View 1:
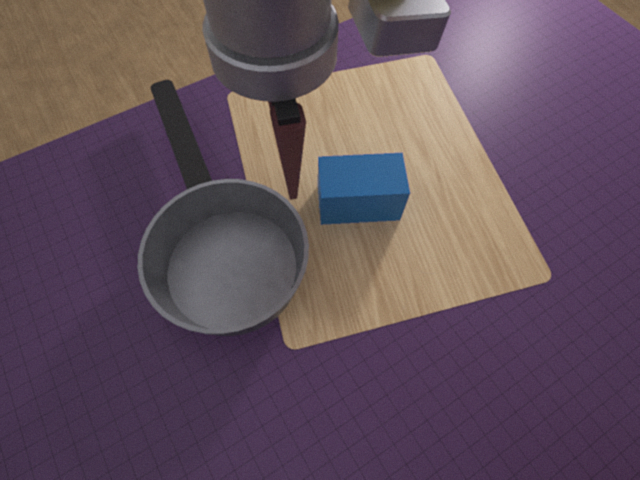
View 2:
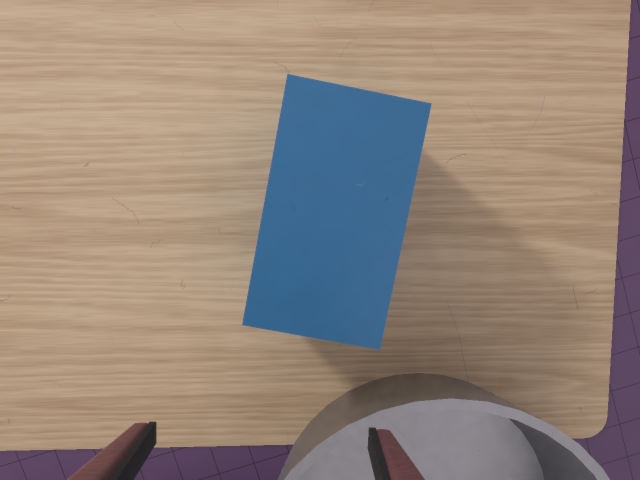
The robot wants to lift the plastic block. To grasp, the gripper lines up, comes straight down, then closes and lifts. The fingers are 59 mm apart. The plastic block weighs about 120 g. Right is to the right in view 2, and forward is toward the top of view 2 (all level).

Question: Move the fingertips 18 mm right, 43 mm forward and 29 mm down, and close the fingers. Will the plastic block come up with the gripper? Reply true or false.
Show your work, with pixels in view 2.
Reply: Open fingertips: (237, 264) and (412, 271)
Their height above the table: 25 mm
Way in: clear.
The fingers overlap it by 20 mm from their tips.
Width at the pads: 42 mm
Once gripped, the pads press on it about 5° from head-on.
Weight: about 120 g
Center of mass: (331, 213), 18 mm horizontally from the middle of where it's gripped
The pads can hold that.
Answer: true
